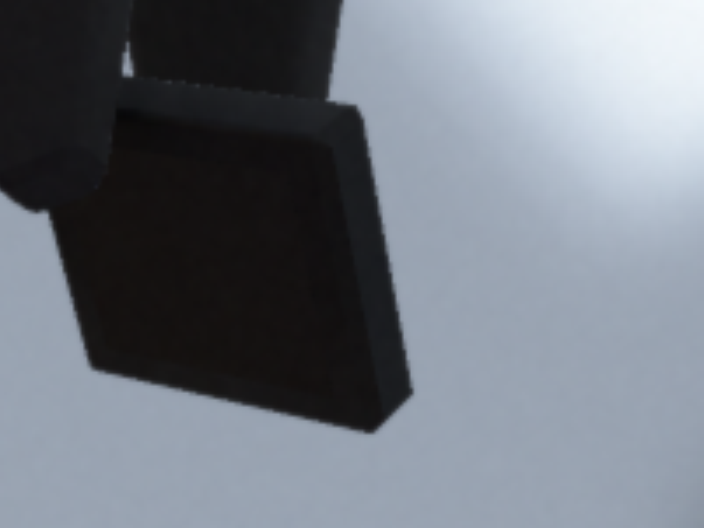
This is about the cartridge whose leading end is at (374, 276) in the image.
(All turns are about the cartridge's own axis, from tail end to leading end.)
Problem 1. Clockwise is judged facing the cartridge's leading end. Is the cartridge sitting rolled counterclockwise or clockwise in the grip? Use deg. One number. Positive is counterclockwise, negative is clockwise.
-31
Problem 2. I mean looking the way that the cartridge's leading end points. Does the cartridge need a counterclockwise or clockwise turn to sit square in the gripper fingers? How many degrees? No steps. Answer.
31° clockwise
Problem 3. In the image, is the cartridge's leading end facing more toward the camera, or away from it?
Toward
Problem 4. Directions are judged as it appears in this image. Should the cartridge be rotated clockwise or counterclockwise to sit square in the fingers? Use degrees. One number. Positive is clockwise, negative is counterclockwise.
-31
